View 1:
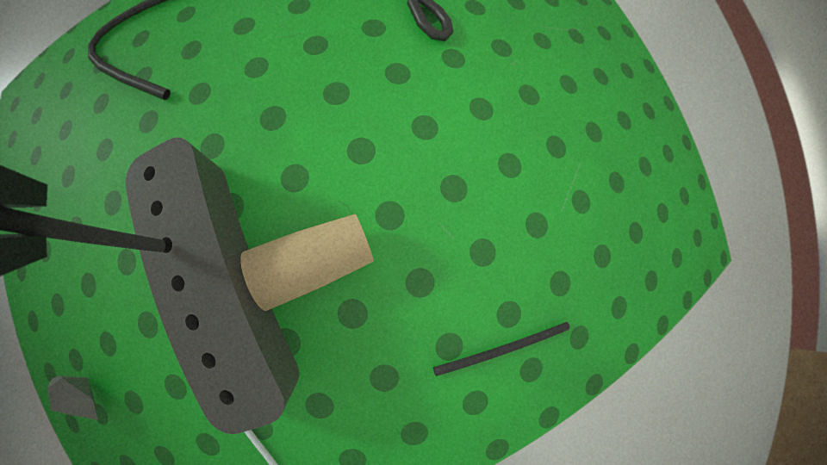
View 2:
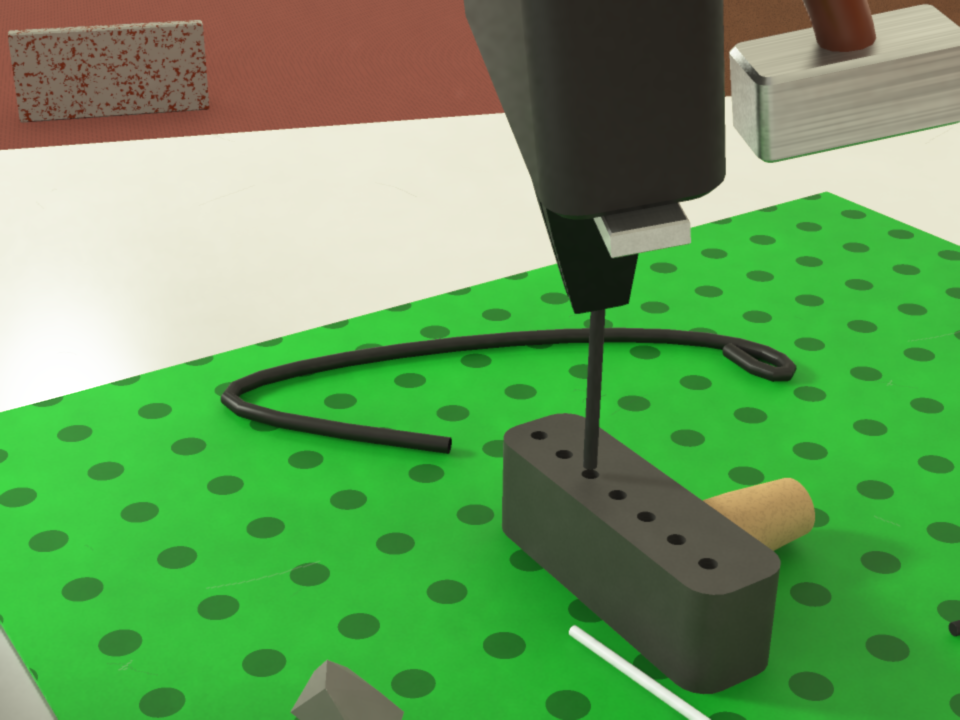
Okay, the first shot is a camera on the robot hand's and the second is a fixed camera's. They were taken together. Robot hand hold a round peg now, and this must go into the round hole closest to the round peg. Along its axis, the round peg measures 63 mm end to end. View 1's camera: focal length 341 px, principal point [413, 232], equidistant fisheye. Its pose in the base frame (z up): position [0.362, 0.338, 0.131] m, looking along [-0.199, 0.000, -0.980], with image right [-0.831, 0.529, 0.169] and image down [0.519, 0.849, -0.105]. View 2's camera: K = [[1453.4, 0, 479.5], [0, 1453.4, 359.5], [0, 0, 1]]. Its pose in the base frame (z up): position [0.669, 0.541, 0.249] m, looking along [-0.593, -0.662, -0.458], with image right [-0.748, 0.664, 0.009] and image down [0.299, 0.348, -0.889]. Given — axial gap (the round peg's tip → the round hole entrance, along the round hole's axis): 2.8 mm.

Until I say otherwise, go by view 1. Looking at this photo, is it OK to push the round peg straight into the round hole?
Yes. It's lined up and straight, so slide it straight in.
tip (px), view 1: [160, 245]
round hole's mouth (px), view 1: [166, 245]
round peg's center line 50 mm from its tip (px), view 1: [40, 226]
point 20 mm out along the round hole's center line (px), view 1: [130, 239]
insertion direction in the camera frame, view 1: [-0.17, 0.11, 0.98]
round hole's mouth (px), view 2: [590, 474]
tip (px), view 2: [590, 466]
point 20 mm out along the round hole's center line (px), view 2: [593, 412]
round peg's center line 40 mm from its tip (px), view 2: [596, 339]
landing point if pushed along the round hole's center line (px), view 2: [589, 475]
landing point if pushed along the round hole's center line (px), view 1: [165, 246]

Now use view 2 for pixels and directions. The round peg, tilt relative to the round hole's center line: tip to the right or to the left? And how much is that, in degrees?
0.0 degrees
